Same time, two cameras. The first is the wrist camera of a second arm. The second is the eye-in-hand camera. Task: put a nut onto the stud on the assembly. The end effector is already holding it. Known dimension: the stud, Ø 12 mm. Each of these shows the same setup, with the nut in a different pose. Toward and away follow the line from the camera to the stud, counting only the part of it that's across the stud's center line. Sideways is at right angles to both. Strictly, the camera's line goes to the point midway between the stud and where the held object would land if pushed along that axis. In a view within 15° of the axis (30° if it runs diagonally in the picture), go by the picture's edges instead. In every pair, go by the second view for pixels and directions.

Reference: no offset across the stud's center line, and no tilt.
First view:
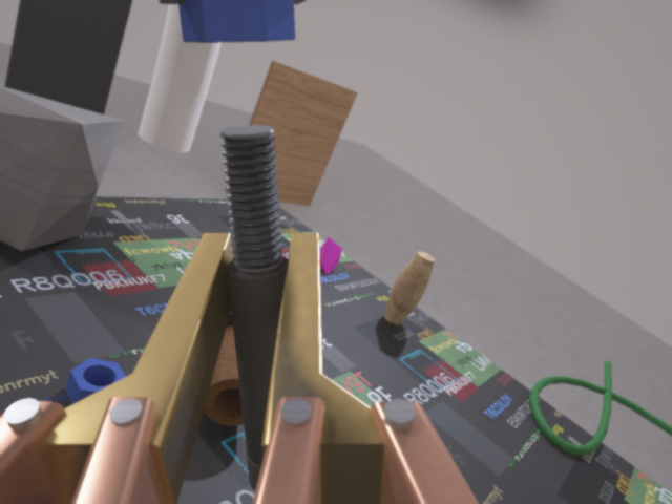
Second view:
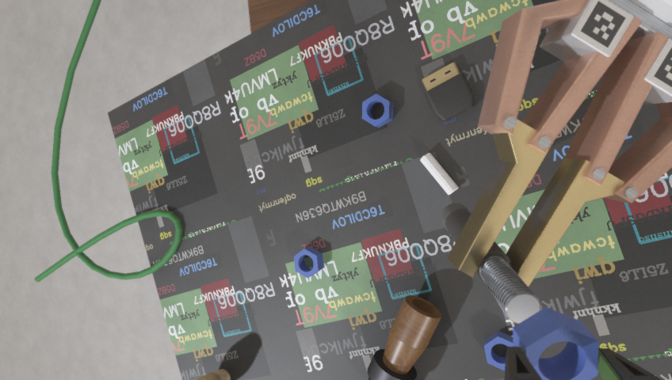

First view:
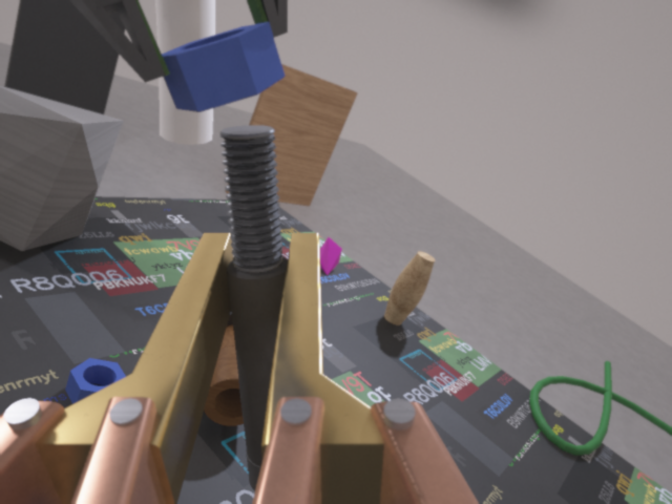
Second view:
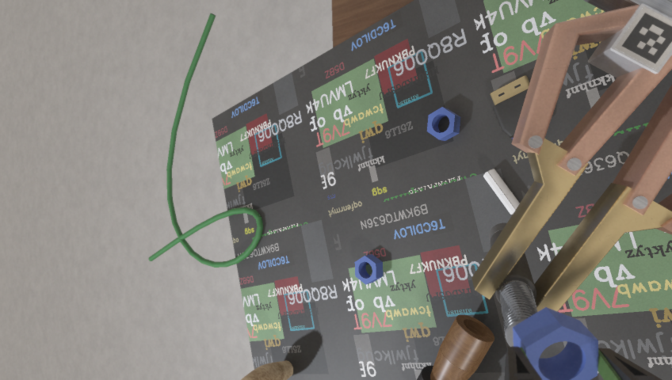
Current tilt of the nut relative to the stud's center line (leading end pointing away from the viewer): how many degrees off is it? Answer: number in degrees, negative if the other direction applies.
-6
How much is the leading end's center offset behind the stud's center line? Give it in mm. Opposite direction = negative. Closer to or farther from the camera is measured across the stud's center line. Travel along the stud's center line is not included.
-3.5
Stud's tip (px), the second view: [524, 337]
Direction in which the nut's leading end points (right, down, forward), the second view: [0.03, -0.26, 0.97]
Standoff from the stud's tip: 8.1 mm

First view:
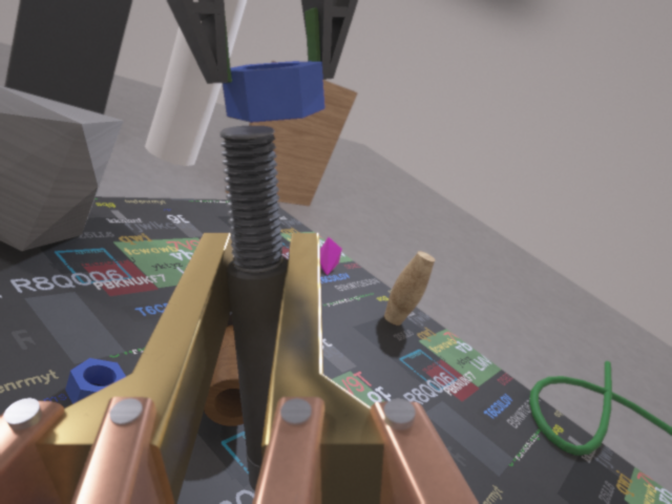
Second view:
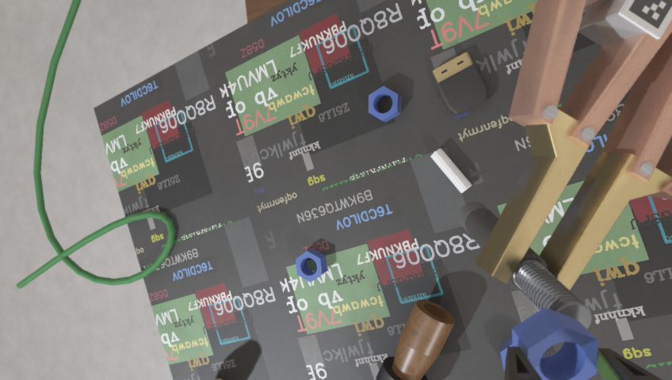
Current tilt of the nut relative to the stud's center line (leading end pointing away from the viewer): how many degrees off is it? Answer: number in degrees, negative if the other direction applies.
-2
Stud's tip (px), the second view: [572, 321]
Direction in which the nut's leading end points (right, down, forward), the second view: [-0.05, -0.27, 0.96]
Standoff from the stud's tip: 2.0 mm

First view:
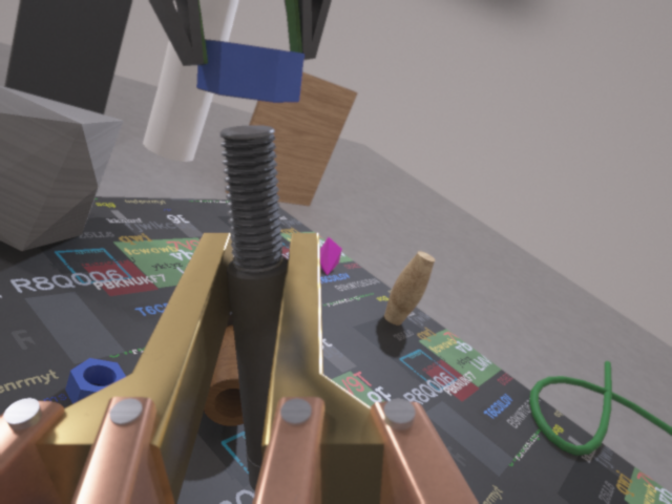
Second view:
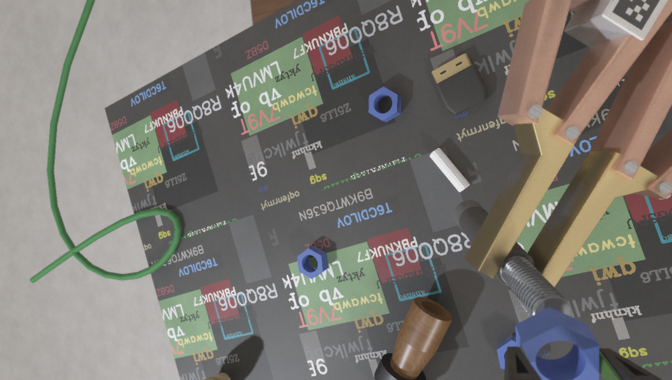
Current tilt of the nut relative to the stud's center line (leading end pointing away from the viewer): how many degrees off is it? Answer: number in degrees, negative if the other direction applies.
+7
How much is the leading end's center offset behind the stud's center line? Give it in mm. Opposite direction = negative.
+2.2
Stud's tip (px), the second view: [552, 313]
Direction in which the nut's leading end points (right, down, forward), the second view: [0.19, -0.24, 0.95]
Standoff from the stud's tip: 6.2 mm
